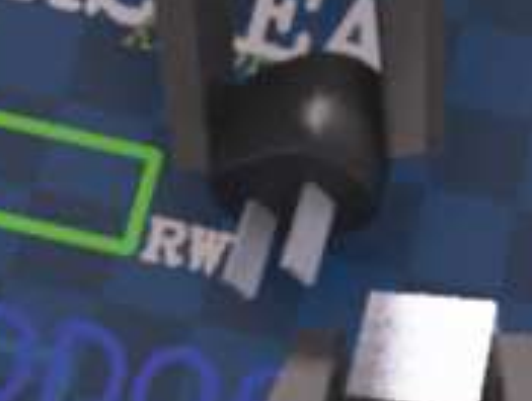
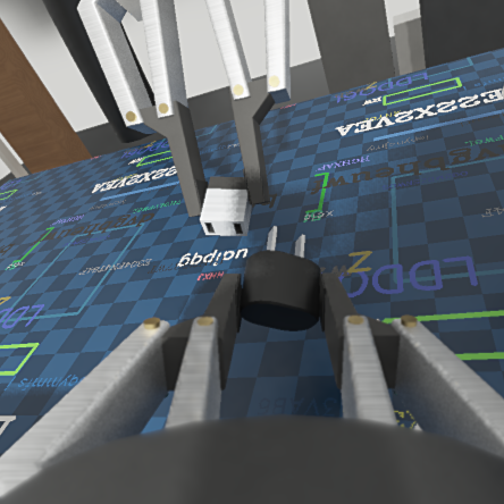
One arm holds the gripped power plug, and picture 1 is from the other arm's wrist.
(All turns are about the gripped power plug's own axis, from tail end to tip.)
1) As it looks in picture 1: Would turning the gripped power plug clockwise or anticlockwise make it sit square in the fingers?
clockwise
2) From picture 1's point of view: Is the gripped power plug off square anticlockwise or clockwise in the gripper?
anticlockwise
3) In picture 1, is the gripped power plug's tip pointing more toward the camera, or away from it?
toward
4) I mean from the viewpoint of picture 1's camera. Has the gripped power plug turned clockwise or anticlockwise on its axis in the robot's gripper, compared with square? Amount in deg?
anticlockwise, 22°
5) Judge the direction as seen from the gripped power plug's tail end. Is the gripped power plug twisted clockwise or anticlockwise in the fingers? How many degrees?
clockwise, 22°
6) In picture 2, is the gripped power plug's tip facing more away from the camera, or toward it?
away
